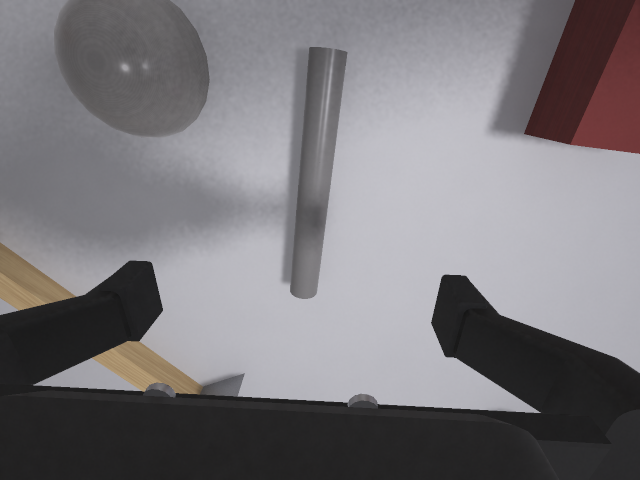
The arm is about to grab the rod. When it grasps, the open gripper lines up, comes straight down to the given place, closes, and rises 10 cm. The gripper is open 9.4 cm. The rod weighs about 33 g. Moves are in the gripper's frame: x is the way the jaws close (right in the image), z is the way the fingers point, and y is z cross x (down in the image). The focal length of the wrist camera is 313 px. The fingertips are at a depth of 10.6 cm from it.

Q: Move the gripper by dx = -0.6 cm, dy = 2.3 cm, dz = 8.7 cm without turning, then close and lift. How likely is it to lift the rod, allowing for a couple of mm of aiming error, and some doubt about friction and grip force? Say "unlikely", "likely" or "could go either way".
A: likely

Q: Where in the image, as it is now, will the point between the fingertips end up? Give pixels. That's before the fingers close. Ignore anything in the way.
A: (302, 241)

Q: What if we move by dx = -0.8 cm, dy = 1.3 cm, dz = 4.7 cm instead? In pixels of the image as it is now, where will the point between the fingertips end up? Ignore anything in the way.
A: (290, 258)

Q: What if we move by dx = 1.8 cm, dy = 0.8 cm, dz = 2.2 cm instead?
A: (346, 279)

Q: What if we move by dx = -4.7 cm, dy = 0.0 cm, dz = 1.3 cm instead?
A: (175, 267)

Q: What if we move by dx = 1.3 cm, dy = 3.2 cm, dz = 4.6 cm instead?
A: (330, 294)
